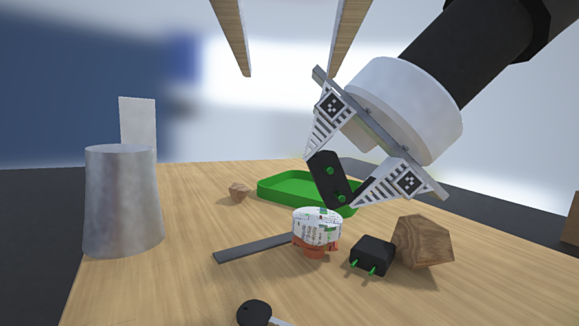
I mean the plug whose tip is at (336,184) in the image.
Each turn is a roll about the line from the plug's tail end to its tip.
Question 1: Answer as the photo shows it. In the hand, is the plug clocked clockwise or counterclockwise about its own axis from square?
Clockwise
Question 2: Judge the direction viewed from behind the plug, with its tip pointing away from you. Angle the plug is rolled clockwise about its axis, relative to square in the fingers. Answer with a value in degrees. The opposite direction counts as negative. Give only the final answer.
-22
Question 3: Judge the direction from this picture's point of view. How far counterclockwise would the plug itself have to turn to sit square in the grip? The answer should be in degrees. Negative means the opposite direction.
22
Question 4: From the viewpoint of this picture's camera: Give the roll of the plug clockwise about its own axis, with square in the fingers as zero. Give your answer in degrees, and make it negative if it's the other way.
22
